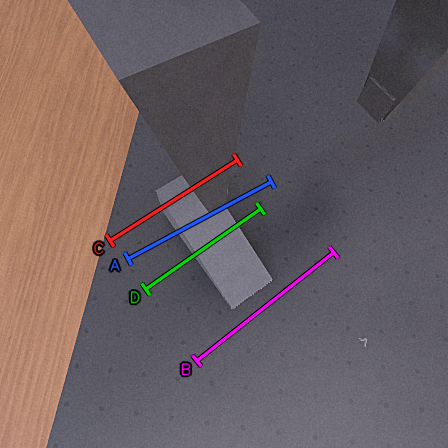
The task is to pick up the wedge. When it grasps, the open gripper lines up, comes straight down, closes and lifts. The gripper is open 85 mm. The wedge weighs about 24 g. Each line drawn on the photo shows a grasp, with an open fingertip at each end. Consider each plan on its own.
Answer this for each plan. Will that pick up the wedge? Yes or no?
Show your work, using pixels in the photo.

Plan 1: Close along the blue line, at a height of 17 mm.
Open fingertips: [128, 258] and [271, 181]
Way in: clear.
The fingers overlap it by 6 mm from their tips.
Width at the pads: 26 mm
Once gripped, the pads press on it about 5° from head-on.
Weight: about 24 g
Center of mass: [205, 227], 4 mm horizontally from the middle of where it's gripped
The pads can hold that.
Answer: Yes

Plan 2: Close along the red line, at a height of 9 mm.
Open fingertips: [110, 240] and [237, 160]
Way in: clear.
The fingers overlap it by 18 mm from their tips.
Width at the pads: 25 mm
Once gripped, the pads press on it head-on.
Weight: about 24 g
Center of mass: [205, 227], 22 mm horizontally from the middle of where it's gripped
The pads can hold that.
Answer: Yes
